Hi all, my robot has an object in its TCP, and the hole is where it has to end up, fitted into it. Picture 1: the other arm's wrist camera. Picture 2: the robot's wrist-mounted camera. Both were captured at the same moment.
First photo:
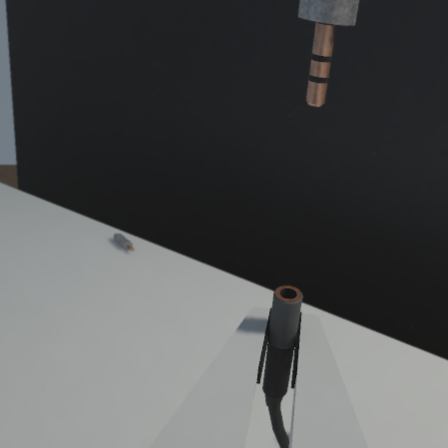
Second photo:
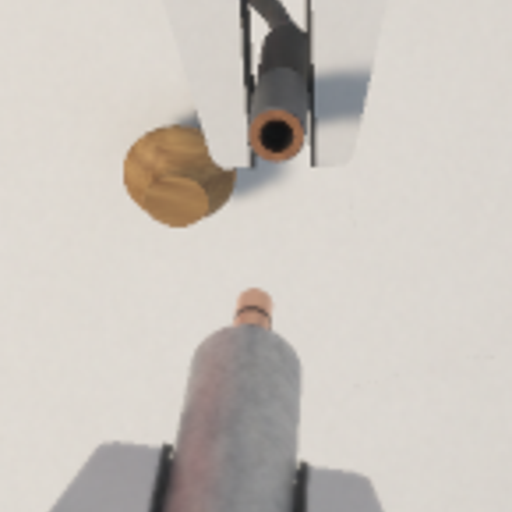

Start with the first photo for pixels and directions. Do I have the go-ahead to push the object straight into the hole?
Yes. It's lined up and straight, so guide it straight in.
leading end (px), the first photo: (314, 104)
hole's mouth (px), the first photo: (288, 293)
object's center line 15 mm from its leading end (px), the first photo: (327, 13)
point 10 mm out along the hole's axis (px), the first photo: (293, 259)
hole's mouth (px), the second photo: (276, 135)
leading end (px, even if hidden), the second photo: (255, 302)
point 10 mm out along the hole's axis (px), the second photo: (272, 166)
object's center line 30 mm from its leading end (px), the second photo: (233, 475)
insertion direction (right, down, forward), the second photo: [0.05, -0.44, 0.90]
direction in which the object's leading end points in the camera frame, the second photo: [0.05, -0.44, 0.90]
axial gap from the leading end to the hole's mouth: 44.6 mm
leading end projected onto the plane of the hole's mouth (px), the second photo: (276, 135)
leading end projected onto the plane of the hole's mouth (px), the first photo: (288, 293)
